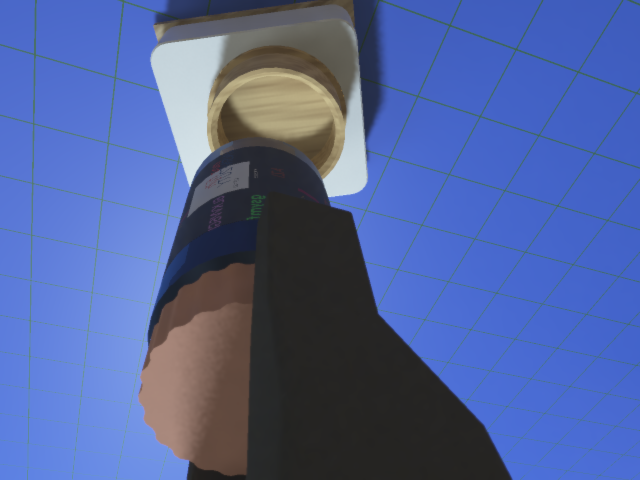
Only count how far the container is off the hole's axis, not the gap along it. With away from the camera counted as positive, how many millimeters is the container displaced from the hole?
3 mm

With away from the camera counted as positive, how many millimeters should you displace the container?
-3 mm

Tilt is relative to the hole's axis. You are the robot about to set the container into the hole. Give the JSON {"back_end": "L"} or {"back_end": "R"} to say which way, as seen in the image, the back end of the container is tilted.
{"back_end": "R"}

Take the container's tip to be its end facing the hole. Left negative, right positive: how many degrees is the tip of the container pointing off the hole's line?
-2°

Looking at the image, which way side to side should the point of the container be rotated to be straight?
Right

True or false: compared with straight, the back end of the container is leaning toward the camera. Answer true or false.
true

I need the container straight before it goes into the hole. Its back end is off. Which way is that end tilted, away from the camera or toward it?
Toward the camera.

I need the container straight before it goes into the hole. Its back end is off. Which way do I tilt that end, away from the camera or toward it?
Away from the camera.

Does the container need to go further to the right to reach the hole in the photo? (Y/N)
Y

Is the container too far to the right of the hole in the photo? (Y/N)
N
